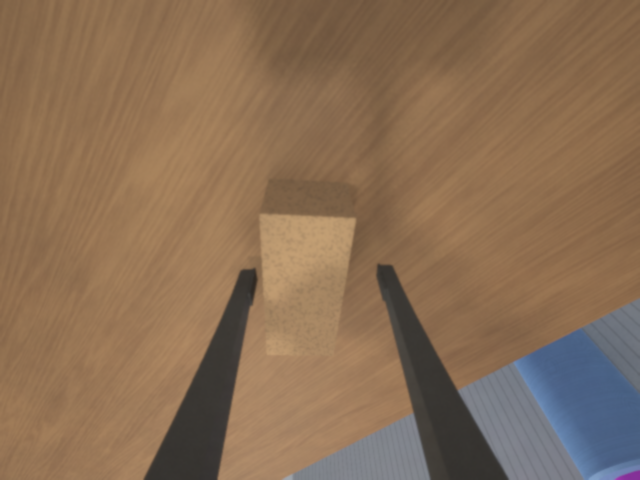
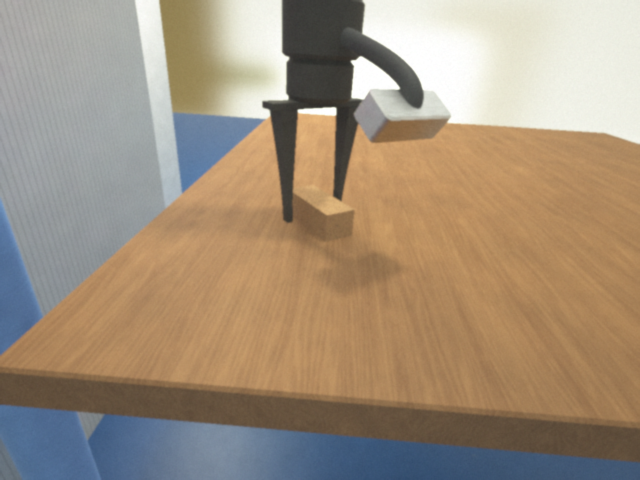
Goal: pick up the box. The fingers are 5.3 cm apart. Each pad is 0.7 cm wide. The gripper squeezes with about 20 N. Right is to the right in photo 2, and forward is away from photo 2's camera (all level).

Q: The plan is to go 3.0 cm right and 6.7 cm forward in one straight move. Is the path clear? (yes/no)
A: no
